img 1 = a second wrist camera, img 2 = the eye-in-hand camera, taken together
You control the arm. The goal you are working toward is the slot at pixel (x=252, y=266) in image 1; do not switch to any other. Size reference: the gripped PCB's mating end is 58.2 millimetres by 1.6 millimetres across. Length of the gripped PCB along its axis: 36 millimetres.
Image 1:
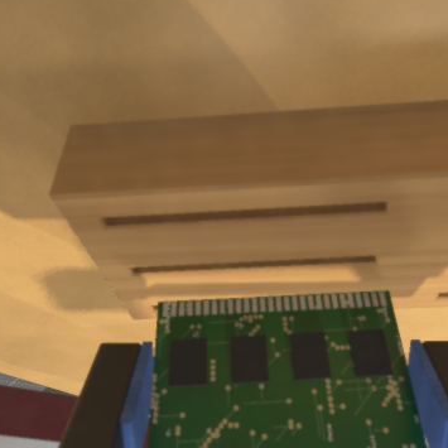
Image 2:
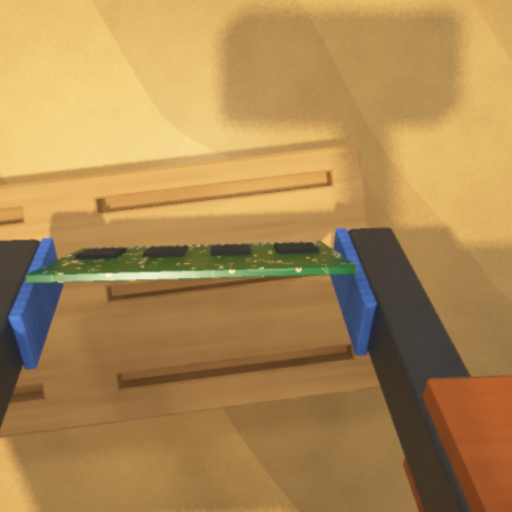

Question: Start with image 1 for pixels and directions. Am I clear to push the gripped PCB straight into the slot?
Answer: Not yet. Tilt the gripped PCB's rear end 2° to the left, pivoting on its leading end. Turn it 5° anticlockwise, as seen from its rear end. Move the gripped PCB 5.3 mm to the left and 9.1 mm toward the viewer. Then push it straight in.
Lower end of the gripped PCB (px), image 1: [274, 296]
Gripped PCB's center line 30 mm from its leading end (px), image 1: [285, 431]
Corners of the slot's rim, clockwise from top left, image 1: [129, 268], [378, 256], [376, 263], [133, 275]
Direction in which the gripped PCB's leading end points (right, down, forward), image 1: [-0.05, -0.76, 0.65]
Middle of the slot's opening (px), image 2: [225, 279]
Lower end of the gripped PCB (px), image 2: [202, 247]
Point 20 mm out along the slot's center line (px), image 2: [228, 299]
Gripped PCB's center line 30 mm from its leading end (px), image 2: [193, 268]
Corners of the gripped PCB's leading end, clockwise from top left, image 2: [88, 247], [317, 241], [317, 247], [88, 254]
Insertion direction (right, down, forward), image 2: [-0.03, 0.00, 1.00]
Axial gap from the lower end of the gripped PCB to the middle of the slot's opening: 3.9 mm
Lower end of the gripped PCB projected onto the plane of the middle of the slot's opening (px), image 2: [202, 245]
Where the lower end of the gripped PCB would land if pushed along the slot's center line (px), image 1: [273, 282]
